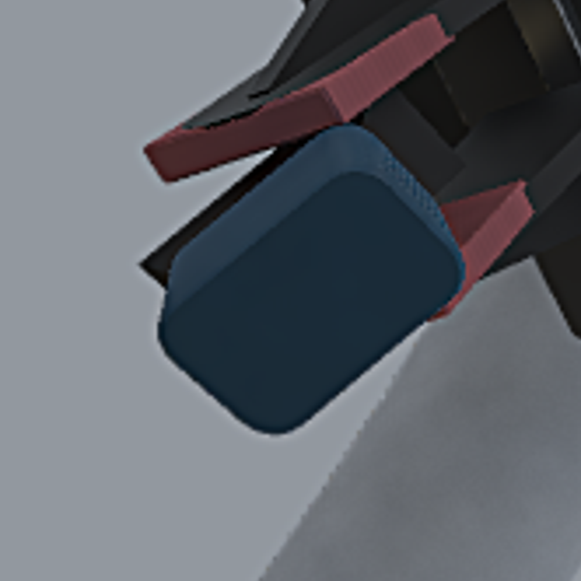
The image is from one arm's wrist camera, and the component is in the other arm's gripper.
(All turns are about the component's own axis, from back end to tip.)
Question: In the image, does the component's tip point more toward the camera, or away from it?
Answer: toward
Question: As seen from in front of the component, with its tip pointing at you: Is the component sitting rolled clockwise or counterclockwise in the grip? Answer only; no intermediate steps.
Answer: counterclockwise
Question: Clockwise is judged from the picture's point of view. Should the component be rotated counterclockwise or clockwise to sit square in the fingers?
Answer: clockwise
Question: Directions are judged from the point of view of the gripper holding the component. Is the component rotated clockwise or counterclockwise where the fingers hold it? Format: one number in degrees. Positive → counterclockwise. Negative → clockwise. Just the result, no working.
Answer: -16
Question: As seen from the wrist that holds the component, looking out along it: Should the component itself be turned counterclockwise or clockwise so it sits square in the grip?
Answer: counterclockwise
